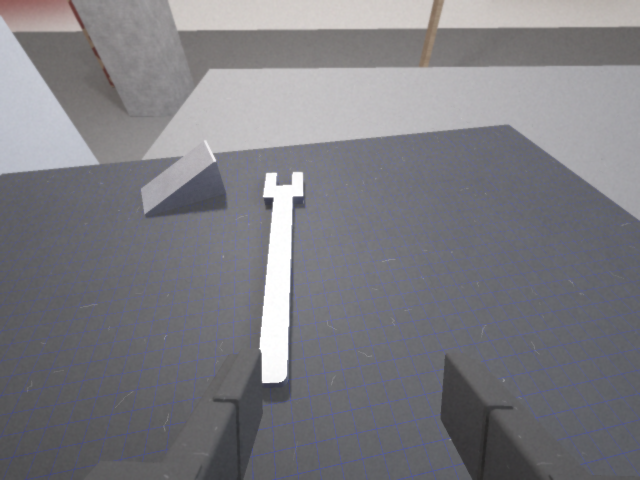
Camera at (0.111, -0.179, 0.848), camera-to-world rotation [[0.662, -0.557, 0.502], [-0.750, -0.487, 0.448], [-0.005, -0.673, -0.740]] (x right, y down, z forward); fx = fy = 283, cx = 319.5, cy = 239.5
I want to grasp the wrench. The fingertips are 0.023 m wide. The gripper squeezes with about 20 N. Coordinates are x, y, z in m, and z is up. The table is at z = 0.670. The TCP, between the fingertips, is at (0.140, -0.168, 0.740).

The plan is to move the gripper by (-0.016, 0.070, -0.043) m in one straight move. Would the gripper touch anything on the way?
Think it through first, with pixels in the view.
Path of the gripper's tip: (351, 384) to (225, 339)
Height above the table: 0.070 m to 0.026 m
Nothing is in the way.
Answer: No.

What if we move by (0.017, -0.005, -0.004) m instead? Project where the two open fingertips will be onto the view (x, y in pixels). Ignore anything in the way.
(305, 359) and (470, 362)

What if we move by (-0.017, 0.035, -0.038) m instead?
(199, 382) and (331, 385)
